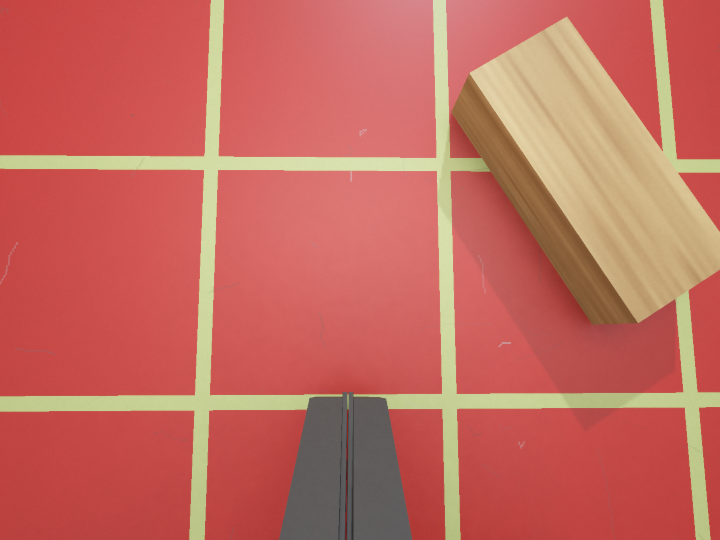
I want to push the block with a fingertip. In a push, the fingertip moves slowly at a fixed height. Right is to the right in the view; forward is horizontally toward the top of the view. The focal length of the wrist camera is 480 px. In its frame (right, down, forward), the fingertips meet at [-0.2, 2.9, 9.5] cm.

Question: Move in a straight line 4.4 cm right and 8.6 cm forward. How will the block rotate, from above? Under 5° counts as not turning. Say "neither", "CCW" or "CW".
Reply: CW
